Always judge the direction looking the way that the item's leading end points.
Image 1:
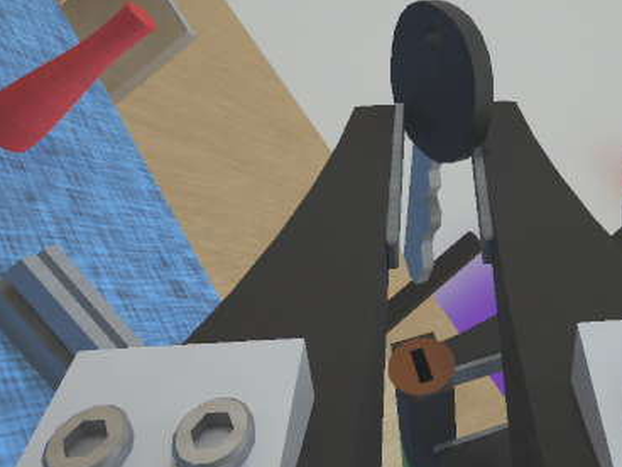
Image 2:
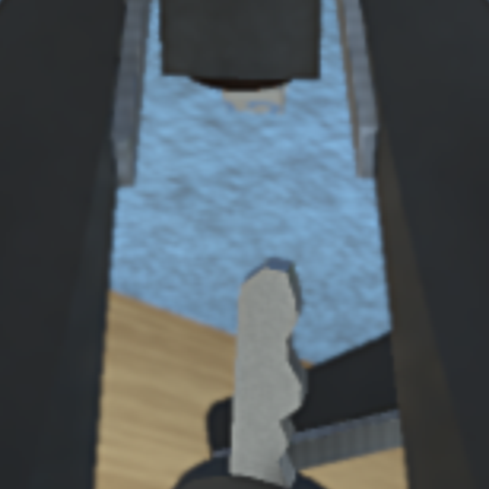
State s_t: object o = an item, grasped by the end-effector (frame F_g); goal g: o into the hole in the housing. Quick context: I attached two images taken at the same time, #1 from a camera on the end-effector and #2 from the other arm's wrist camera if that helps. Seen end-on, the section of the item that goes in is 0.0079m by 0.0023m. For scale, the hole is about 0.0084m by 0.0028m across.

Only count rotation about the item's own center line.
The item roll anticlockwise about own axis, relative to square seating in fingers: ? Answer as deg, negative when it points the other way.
31
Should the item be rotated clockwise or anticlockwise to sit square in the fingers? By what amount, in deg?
31° clockwise
